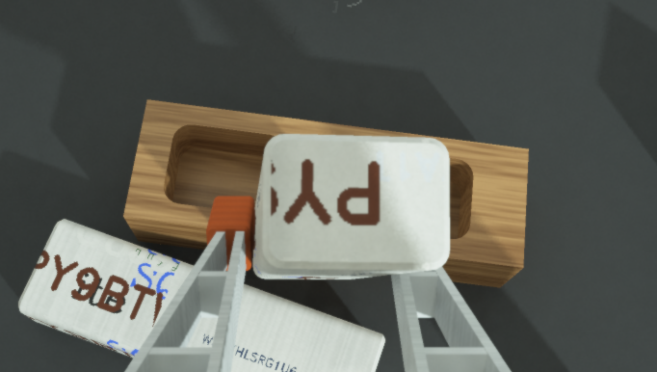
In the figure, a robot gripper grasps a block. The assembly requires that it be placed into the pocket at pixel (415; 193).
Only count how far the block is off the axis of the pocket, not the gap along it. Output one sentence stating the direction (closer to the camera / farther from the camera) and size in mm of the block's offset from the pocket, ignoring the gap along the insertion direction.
The block is 21.8 mm closer to the camera.

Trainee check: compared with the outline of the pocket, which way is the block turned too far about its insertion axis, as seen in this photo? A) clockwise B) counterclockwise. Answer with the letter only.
B

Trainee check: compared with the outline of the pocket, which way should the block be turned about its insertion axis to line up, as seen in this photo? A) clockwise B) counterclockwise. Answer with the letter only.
A

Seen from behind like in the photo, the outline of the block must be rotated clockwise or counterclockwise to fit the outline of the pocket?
clockwise

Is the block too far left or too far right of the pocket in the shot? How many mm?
Left, 21.9 mm

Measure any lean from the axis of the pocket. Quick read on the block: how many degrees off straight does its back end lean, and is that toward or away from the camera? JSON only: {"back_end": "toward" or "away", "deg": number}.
{"back_end": "toward", "deg": 11}

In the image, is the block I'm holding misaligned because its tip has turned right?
No

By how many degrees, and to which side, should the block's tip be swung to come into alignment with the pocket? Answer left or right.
7 degrees, right

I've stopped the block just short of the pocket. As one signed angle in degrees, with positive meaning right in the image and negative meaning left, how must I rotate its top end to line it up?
-7°
